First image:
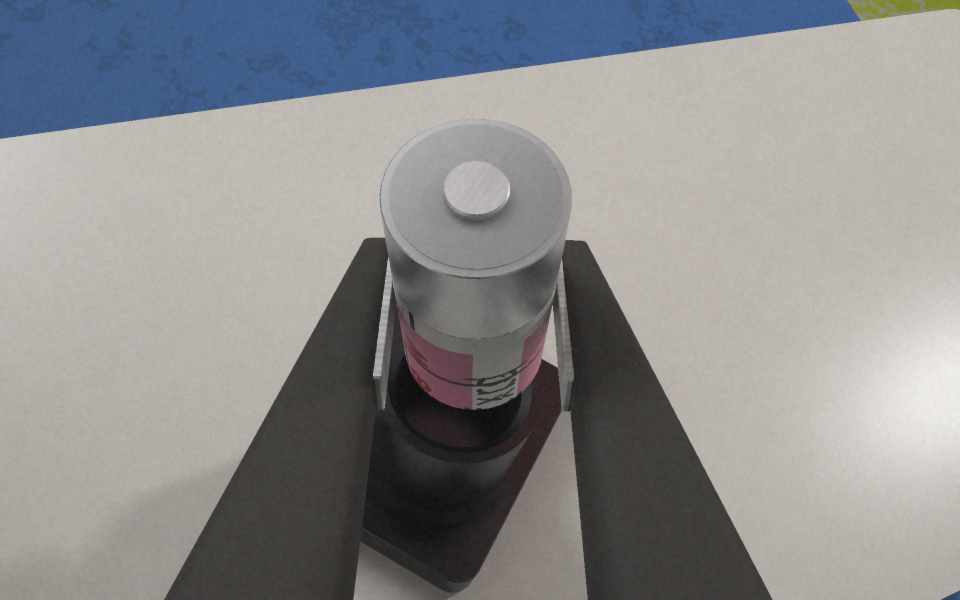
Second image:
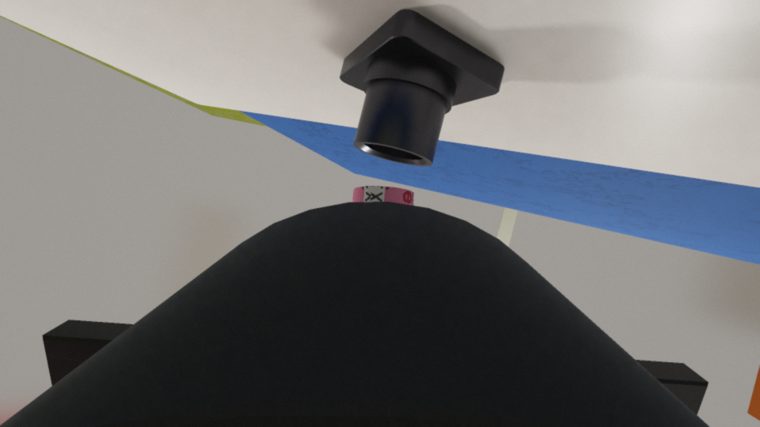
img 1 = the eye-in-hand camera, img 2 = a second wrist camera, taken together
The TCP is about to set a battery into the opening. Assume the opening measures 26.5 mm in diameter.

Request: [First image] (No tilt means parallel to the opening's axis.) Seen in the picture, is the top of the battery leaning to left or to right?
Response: left

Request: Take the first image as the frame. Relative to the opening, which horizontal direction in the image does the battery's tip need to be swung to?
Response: Left

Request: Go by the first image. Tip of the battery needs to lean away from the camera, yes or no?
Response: No

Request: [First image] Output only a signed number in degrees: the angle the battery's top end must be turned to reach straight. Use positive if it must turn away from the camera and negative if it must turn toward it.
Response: 8.3

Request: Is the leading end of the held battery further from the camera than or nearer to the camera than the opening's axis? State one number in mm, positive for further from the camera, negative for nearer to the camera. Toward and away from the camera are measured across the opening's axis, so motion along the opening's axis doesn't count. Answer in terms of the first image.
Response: 0.1
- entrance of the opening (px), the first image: [460, 382]
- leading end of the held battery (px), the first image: [474, 344]
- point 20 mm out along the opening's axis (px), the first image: [478, 334]
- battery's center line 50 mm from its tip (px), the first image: [476, 193]
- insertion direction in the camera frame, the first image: [-0.19, 0.53, 0.83]
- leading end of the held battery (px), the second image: [383, 190]
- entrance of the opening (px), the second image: [392, 154]
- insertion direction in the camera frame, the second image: [0.24, -0.97, -0.01]
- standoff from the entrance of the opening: 15.9 mm
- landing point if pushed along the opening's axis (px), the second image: [392, 155]
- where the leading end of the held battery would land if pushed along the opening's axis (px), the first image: [460, 382]
